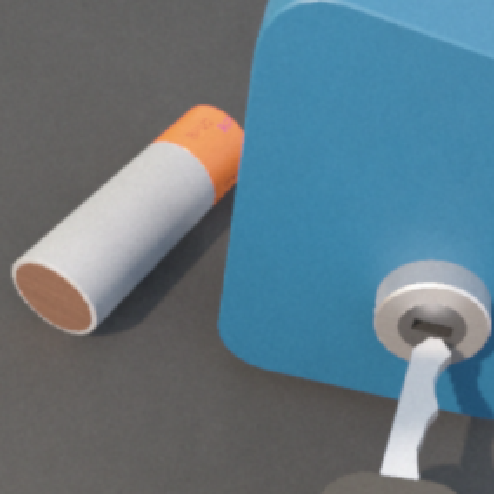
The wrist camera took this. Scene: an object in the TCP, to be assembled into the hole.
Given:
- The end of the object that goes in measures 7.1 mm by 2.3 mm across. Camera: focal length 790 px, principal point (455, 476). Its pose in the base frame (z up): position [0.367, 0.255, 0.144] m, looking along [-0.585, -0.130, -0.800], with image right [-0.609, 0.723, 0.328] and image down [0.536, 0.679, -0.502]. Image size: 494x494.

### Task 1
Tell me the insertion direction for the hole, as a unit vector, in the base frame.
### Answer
[-0.78, -0.63, 0.00]
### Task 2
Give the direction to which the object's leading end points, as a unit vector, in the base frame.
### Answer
[-0.85, -0.52, 0.08]
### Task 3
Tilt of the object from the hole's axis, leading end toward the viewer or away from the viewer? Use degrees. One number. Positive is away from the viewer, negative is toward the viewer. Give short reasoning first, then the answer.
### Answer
Leading end at (435, 343)
30 mm back along its center line: (402, 480)
If it were straight, that would be at (429, 479)
The difference has a component of 3.8 px away from the viewer
At about 3.21 px/mm, that's 3.8 / 3.21 = 1.2 mm
Its tail end leans asin(1.2 / 30) = 2° that way, so its leading end points toward the viewer
=> -2
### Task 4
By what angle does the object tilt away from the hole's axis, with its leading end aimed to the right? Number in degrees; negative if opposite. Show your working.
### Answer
Leading end at (435, 343)
30 mm back along its center line: (402, 480)
If it were straight, that would be at (429, 479)
The difference has a component of 27.1 px to the left
At about 6.03 px/mm, that's 27.1 / 6.03 = 4.5 mm
Its tail end leans asin(4.5 / 30) = 9° that way, so its leading end points to the right
=> 9
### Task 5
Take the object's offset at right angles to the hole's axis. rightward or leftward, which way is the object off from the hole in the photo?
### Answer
rightward
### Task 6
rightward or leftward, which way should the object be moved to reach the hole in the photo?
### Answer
leftward
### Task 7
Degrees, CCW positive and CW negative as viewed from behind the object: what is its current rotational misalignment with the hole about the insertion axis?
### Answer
19°
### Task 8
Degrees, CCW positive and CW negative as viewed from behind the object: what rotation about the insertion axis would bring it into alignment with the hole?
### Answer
-19°
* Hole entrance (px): (432, 328)
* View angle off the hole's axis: 47°
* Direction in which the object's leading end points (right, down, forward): [0.17, -0.85, 0.50]
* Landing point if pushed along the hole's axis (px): (436, 327)
